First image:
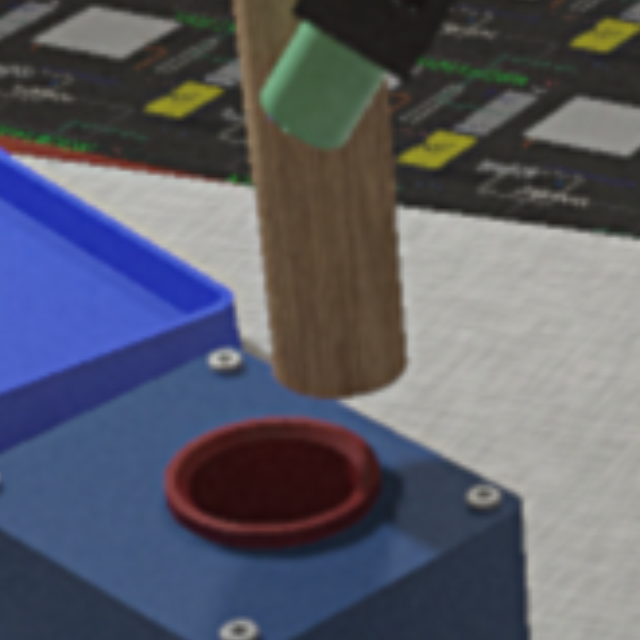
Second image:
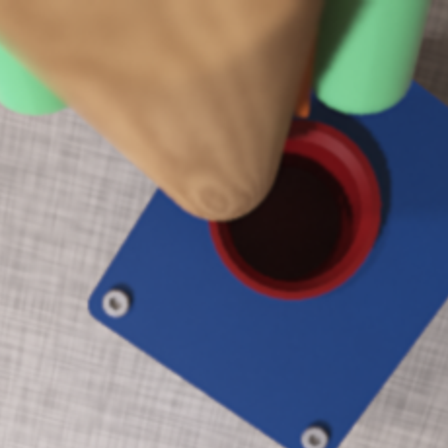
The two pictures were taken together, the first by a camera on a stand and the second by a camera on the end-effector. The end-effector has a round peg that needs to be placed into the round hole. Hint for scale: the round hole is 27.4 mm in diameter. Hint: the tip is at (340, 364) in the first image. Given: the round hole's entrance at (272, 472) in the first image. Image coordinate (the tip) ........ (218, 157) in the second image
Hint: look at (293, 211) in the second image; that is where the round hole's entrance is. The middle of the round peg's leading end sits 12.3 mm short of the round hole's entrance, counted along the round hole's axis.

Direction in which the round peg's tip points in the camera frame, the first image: [-0.02, 0.81, 0.59]
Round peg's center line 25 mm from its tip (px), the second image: (211, 135)
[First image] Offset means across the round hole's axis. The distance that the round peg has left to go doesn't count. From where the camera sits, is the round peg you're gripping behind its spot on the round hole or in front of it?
Behind
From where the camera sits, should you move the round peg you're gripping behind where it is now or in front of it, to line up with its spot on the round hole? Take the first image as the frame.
In front
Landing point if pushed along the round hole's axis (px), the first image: (346, 429)
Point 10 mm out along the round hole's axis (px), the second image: (296, 208)
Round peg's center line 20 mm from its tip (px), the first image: (330, 256)
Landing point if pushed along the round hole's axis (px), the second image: (220, 166)
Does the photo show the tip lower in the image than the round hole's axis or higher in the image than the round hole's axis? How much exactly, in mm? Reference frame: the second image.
9 mm higher
